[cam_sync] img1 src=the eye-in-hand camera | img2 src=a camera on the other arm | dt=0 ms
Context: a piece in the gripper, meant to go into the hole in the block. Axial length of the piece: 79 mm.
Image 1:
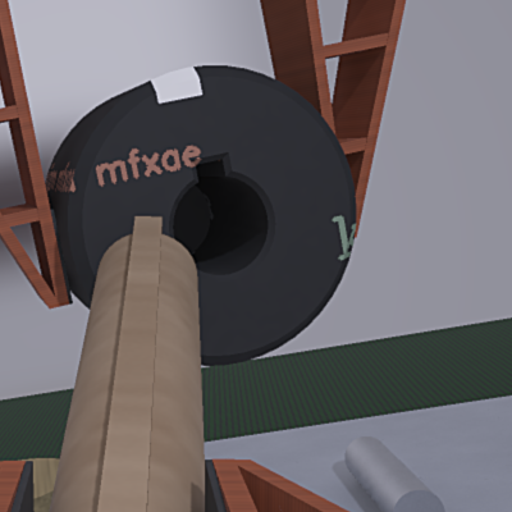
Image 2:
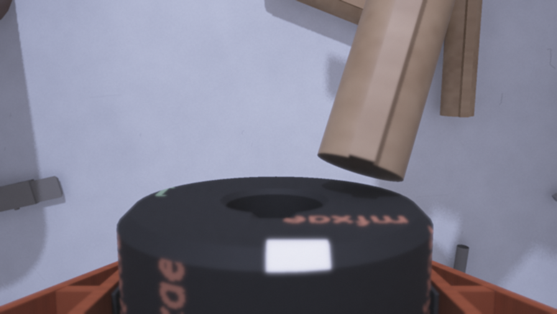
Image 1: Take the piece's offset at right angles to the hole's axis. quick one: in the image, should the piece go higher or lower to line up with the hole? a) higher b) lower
a
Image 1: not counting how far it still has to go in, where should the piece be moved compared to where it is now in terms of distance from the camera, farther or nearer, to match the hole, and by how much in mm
farther, 10.8 mm
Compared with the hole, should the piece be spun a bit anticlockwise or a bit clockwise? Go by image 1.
anticlockwise
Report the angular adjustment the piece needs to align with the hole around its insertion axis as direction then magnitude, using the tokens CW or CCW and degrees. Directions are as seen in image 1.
CCW 11
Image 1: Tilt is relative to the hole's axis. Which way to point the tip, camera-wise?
Toward the camera.
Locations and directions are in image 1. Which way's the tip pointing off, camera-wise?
Away from the camera.
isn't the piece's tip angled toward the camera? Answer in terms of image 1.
no
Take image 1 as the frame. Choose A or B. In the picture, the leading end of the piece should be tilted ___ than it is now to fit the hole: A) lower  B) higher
A
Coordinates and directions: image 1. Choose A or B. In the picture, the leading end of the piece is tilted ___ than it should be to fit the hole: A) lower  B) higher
B
